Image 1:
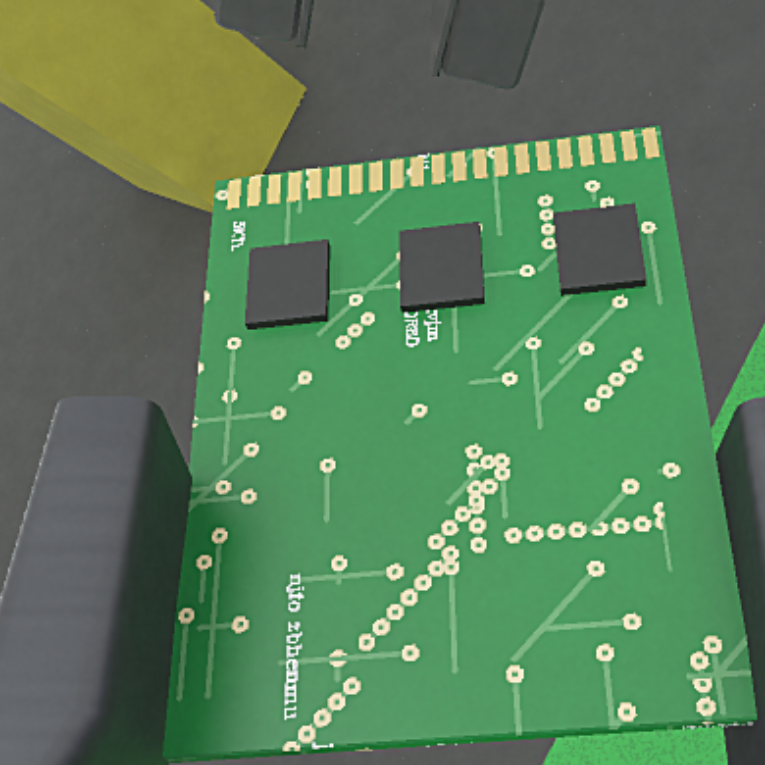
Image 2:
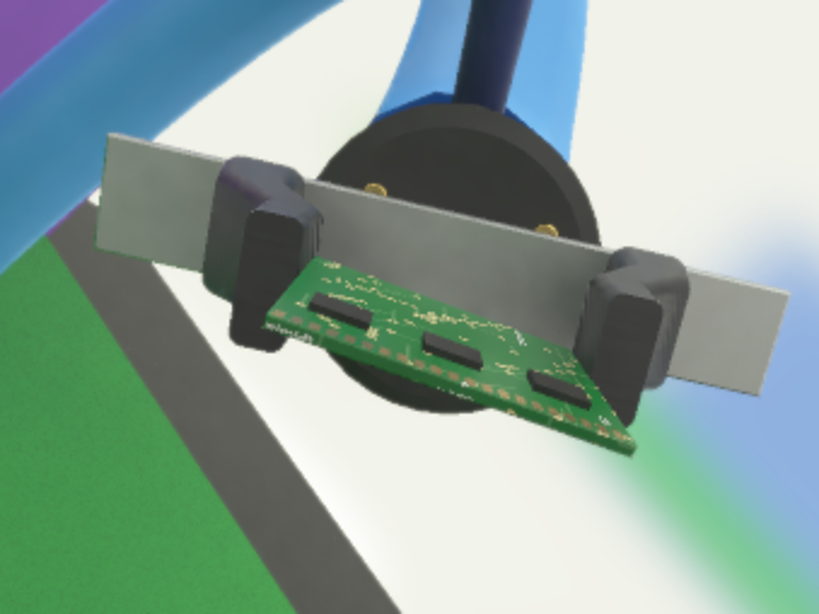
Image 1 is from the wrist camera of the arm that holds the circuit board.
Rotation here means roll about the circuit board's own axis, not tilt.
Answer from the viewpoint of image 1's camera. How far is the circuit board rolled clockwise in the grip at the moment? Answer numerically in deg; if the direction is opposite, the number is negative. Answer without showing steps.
-8
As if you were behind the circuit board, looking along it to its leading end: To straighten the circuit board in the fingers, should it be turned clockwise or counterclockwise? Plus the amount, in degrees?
Clockwise, 8°
